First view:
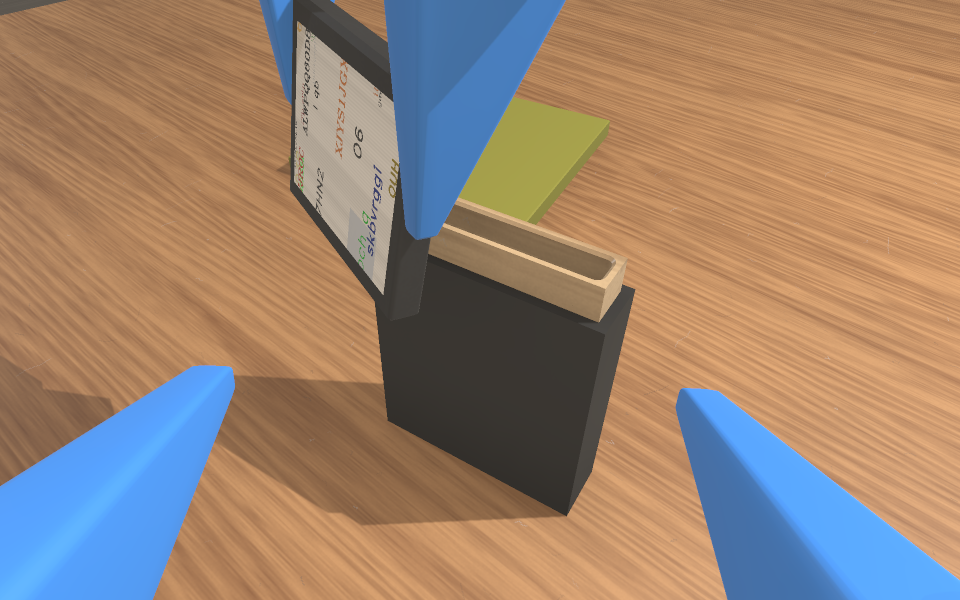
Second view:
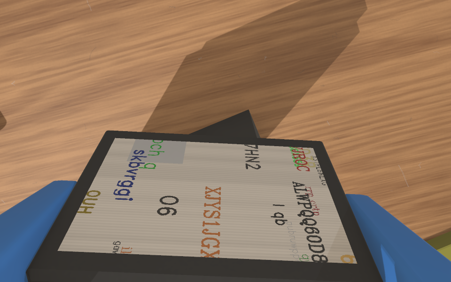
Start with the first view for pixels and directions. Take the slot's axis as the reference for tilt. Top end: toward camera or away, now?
away

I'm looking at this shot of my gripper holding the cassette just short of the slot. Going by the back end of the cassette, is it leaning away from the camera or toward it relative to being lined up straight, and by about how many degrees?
Away from the camera, 5°

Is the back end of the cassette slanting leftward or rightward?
It slants rightward.

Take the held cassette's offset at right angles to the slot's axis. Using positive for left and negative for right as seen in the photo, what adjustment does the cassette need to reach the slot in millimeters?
-34.8 mm

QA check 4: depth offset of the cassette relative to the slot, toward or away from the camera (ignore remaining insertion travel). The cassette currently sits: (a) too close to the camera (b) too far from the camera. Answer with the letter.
a

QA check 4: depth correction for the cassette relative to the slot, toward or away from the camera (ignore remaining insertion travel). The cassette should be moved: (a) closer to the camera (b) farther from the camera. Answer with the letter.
b

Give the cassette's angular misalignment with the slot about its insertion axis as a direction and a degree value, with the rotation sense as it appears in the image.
clockwise 26 deg

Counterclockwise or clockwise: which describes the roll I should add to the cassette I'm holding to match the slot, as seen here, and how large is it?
Counterclockwise, 26°.

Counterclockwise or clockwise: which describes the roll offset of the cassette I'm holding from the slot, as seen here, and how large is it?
Clockwise, 26°.
